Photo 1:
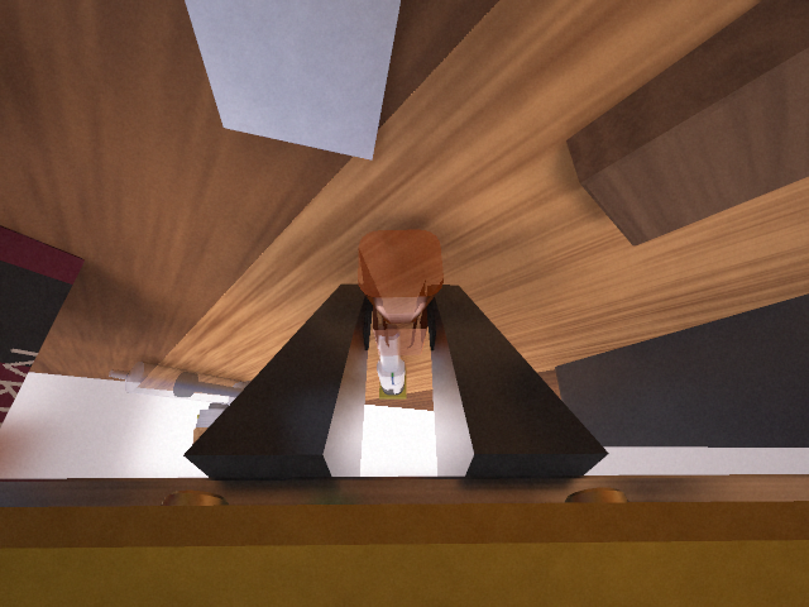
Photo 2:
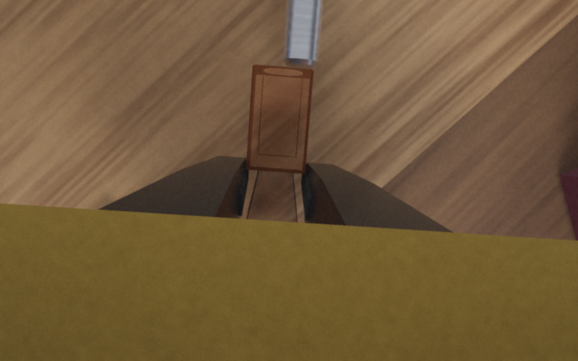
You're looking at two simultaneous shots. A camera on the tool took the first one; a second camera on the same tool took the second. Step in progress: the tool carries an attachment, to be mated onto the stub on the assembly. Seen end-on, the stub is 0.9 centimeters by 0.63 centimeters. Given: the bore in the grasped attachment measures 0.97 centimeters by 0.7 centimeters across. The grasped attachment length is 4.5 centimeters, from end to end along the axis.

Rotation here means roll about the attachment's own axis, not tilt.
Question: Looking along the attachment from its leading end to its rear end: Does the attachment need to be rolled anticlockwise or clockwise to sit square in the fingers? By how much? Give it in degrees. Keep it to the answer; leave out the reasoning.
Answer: anticlockwise, 2 degrees
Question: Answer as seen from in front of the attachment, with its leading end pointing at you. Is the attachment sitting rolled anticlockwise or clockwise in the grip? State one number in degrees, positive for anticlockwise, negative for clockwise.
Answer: -2
